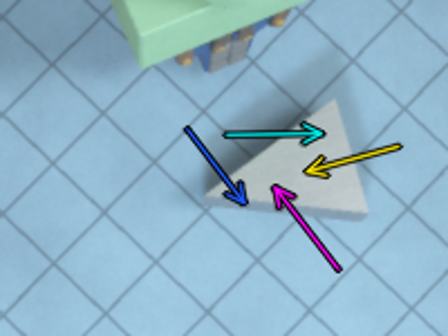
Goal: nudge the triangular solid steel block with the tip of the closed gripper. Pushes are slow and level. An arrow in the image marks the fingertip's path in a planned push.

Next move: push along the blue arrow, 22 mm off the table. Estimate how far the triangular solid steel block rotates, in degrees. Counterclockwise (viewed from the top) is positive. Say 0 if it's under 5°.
29
